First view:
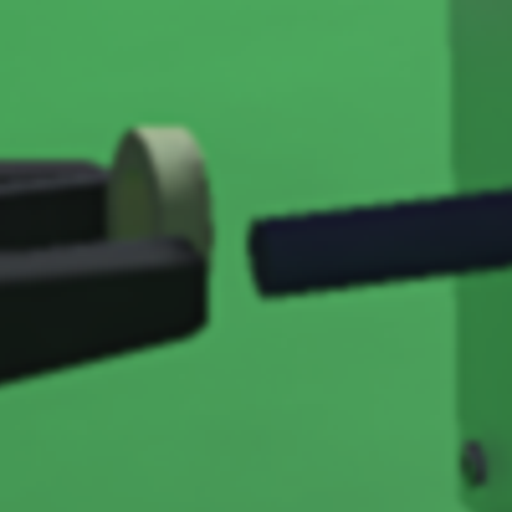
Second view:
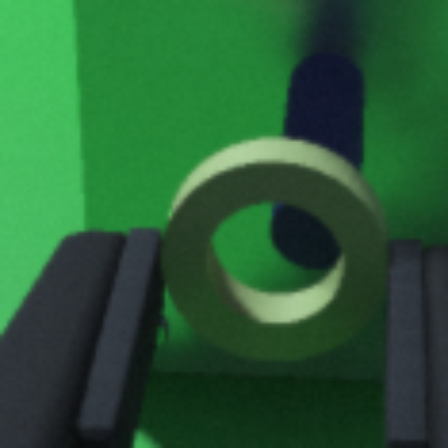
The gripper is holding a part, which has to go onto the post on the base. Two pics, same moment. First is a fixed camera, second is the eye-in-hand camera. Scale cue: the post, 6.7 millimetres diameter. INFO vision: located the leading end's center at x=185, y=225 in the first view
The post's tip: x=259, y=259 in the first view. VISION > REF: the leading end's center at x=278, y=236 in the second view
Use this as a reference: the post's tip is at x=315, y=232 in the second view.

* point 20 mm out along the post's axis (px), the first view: x=10, y=290
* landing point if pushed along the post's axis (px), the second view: x=282, y=198

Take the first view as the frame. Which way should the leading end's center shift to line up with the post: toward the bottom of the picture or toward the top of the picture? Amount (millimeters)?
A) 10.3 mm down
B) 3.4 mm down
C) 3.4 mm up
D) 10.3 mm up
B

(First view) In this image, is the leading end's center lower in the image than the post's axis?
no

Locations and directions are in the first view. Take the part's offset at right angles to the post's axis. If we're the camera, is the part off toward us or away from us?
away from us

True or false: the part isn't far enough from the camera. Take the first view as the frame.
False
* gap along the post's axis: 5.2 mm

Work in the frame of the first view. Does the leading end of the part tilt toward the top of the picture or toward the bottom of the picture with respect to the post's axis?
down

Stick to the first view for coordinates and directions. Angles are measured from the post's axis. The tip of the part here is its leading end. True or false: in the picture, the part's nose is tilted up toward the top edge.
False

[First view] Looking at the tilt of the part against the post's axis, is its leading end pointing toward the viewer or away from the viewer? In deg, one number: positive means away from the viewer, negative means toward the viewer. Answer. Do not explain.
2
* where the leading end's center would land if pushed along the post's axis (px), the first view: x=248, y=217

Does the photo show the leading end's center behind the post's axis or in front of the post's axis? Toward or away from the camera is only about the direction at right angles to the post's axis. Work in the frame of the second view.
in front
